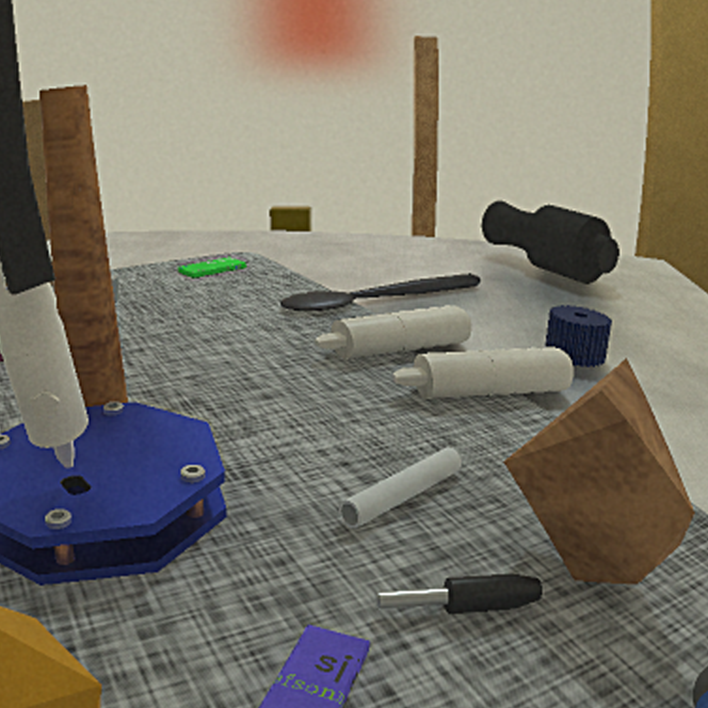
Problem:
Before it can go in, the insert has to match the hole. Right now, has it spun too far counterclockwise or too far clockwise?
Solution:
clockwise
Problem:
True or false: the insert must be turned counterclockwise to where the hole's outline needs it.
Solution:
True
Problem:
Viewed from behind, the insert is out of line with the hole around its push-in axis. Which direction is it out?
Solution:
Clockwise
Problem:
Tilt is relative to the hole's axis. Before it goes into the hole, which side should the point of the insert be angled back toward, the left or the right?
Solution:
It should be angled back toward the left.
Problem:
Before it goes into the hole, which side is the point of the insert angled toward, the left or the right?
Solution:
It's angled toward the right.
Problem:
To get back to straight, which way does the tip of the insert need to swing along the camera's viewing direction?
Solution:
Toward the camera
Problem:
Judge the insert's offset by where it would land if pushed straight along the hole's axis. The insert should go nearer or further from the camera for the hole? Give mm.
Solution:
Nearer, 2.0 mm.
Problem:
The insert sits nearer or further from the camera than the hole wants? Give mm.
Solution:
Further, 2.0 mm.
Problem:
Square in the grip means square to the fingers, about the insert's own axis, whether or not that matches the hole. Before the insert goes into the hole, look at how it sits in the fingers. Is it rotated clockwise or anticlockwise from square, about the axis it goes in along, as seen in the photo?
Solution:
It's rotated clockwise from square.
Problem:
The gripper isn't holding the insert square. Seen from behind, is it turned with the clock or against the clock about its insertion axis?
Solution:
It's turned with the clock.
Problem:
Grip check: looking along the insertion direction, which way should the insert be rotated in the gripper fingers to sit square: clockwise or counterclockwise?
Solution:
Counterclockwise
